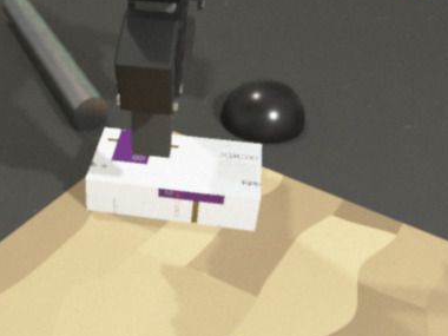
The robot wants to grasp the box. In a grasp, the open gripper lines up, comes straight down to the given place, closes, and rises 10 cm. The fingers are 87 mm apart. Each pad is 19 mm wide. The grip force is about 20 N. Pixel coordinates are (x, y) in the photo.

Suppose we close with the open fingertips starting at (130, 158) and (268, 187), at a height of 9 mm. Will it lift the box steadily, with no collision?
No
